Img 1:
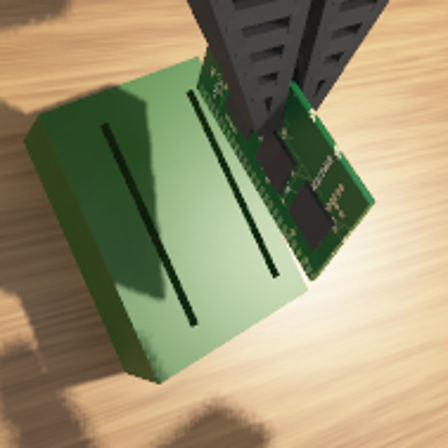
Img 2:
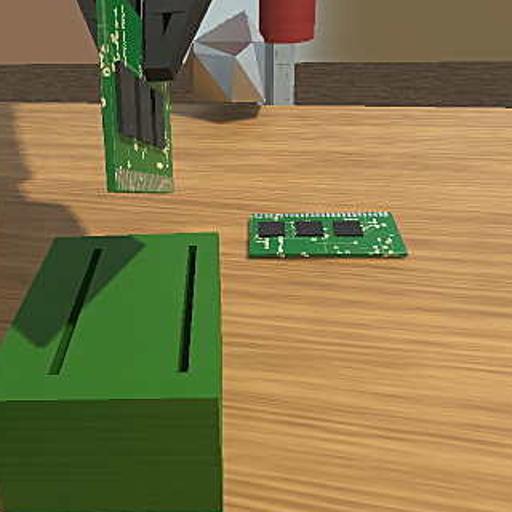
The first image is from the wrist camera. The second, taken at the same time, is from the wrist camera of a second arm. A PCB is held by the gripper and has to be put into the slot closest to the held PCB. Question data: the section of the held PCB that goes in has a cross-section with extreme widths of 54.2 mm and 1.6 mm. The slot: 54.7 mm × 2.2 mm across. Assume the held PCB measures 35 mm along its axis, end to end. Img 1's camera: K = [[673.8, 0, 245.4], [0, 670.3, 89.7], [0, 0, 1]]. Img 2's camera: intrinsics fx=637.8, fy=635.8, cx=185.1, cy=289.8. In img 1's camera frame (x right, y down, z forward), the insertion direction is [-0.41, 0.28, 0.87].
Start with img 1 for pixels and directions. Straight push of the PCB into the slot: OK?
No. Tilt the PCB's rear end 22° toward the bottom of the picture, pivoting on its leading end. Twist it 5° anticlockwise, as seen from its rear end. Move the PCB 0.0072 m away from the viewer. Then push it straight in.

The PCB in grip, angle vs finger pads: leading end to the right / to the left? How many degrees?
0°

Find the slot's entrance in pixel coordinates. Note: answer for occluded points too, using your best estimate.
(232, 182)

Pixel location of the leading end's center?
(251, 176)

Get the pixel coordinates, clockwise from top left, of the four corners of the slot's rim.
(186, 92), (192, 89), (279, 274), (272, 278)

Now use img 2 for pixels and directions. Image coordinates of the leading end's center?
(147, 193)

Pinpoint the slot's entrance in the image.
(188, 299)

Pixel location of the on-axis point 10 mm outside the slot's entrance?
(185, 260)

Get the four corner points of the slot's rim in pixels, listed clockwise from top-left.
(188, 246), (196, 245), (188, 371), (176, 372)

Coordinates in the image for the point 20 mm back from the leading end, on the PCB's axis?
(142, 94)

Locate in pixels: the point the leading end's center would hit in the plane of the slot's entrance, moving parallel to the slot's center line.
(157, 299)

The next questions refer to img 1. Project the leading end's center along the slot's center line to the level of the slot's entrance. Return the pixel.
(209, 193)
